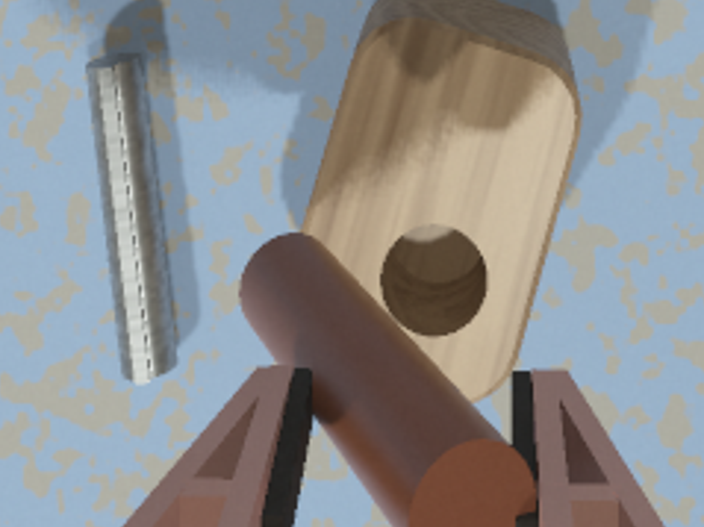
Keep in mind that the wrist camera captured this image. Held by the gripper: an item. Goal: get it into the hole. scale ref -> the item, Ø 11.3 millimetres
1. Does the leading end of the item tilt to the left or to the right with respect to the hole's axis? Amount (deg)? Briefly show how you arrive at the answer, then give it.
Leading end at [288, 285]
50 mm back along its center line: [449, 483]
If it were straight, that would be at [218, 506]
The difference has a component of 222.6 px to the right
At about 11.94 px/mm, that's 222.6 / 11.94 = 18.6 mm
Its back end leans asin(18.6 / 50) = 22° that way, so its leading end points to the left
So: Left, 22 degrees

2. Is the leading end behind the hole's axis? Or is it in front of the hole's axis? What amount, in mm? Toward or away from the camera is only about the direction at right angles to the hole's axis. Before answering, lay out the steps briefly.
Leading end at [288, 285], hole at [434, 280]
Gap along the axis ≈ 21.0 mm
Pushed straight in, it lands at [307, 224]
Its miss has a component of 29.8 px toward the viewer
Scale that way ≈ 8.38 px/mm
Offset = 29.8 / 8.38 = 3.6 mm
So: In front, 3.6 mm

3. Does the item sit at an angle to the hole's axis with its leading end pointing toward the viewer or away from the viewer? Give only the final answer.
Away
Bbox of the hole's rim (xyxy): [380, 224, 487, 336]
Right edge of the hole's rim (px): [486, 291]
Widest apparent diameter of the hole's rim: 112 px
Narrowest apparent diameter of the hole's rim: 107 px
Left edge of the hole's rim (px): [381, 269]
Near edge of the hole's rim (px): [444, 225]
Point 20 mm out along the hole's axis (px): [428, 344]
